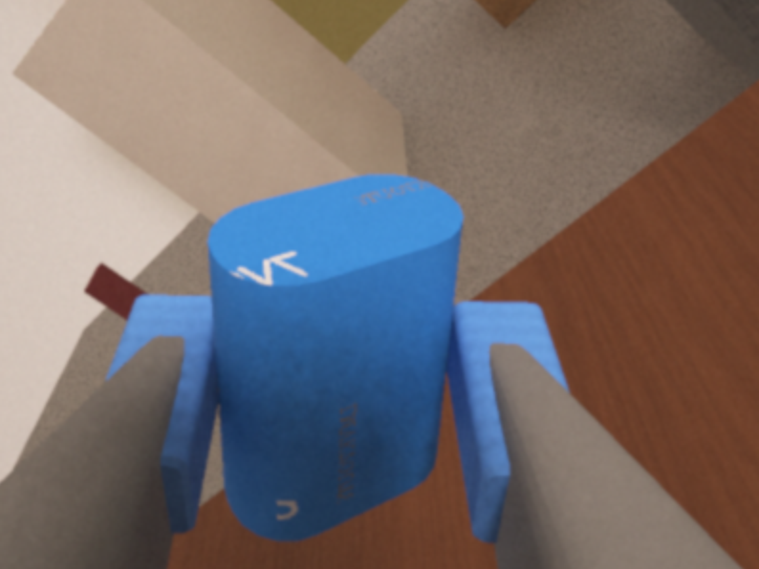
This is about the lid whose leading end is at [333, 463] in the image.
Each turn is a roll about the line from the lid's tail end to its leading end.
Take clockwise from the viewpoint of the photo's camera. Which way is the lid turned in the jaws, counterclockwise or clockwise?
Counterclockwise
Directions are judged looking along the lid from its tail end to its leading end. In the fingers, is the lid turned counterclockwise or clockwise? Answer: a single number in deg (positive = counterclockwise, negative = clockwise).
30
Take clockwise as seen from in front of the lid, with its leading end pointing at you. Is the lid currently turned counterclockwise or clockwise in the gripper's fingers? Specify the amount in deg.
Clockwise, 30°
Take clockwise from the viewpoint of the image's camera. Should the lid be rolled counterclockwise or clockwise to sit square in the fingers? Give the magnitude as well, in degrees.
Clockwise, 30°
